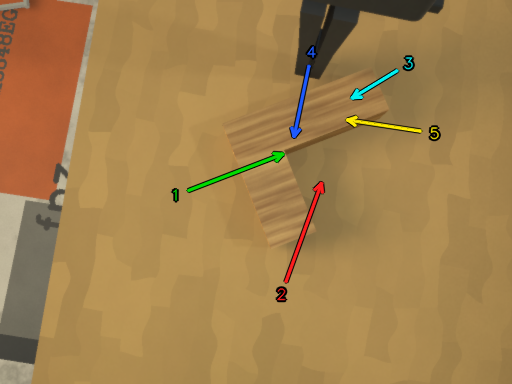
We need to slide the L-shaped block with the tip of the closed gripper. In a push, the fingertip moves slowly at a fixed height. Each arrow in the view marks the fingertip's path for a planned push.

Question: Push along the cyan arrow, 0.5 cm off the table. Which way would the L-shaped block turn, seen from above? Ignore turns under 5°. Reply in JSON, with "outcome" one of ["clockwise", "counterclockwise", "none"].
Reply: {"outcome": "none"}
